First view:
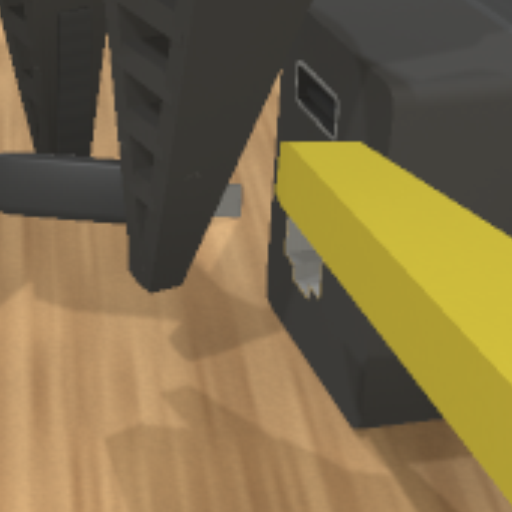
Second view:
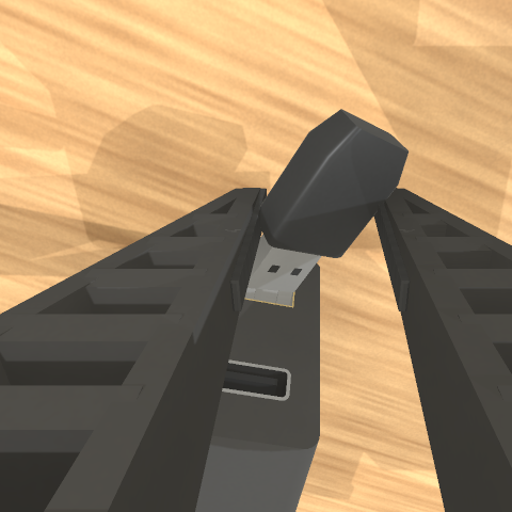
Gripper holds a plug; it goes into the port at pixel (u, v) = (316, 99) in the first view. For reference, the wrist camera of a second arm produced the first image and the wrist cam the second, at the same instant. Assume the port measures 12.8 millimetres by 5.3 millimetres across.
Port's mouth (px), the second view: (250, 379)
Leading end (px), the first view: (241, 201)
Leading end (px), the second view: (266, 282)
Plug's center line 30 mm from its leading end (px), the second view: (353, 162)

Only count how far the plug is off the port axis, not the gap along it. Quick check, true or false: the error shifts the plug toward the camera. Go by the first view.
False

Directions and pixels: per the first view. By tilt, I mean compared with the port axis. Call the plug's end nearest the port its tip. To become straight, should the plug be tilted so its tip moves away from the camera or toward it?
It should be tilted so its tip moves away from the camera.
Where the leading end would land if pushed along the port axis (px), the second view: (258, 320)

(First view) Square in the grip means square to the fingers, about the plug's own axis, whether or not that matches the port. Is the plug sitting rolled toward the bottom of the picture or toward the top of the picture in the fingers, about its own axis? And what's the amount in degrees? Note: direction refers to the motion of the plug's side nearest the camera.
Up, 28.9 deg
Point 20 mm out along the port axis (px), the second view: (269, 287)

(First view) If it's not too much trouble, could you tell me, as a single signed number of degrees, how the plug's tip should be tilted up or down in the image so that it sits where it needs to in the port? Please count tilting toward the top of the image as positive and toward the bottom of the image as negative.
+9.9°

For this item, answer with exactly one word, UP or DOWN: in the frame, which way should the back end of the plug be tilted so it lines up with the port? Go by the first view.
DOWN
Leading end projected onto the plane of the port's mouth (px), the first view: (310, 194)
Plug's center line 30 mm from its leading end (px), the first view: (24, 184)
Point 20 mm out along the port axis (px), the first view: (172, 112)

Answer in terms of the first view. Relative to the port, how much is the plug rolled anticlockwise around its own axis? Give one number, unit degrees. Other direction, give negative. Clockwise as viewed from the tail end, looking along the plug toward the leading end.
29.0
